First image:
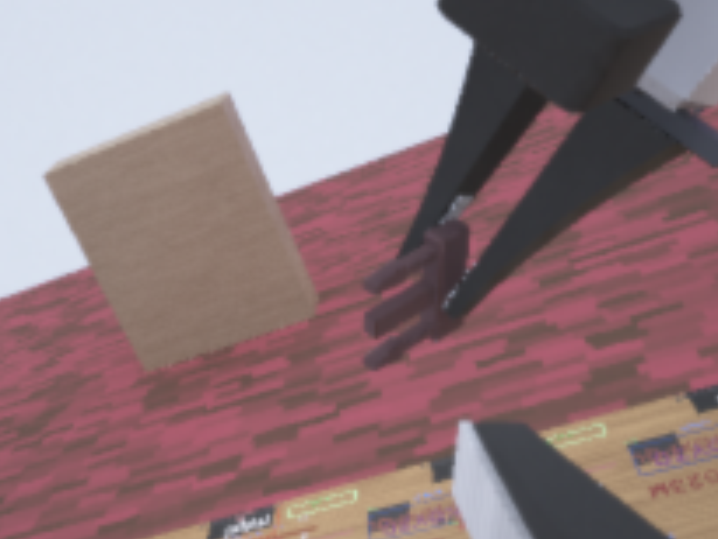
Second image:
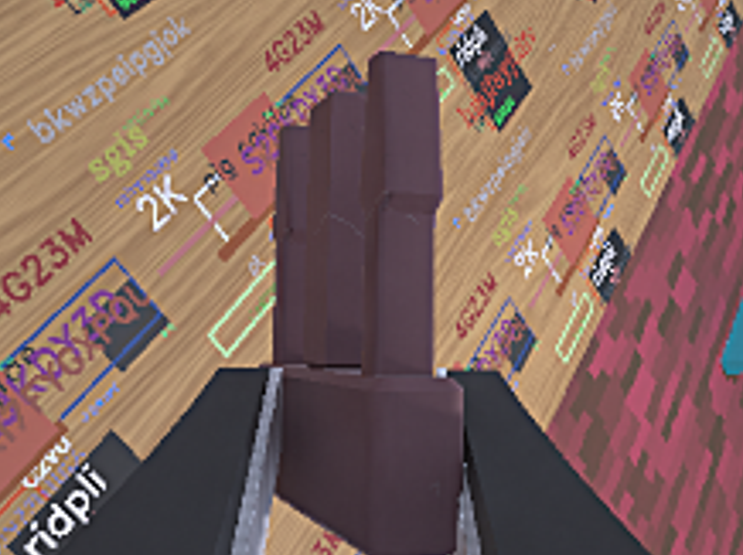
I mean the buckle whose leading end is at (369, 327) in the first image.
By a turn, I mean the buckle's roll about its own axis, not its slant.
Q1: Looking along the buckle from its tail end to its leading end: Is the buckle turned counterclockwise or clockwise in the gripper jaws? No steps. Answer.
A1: clockwise

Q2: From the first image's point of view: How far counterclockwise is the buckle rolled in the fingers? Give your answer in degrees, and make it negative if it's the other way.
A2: 21
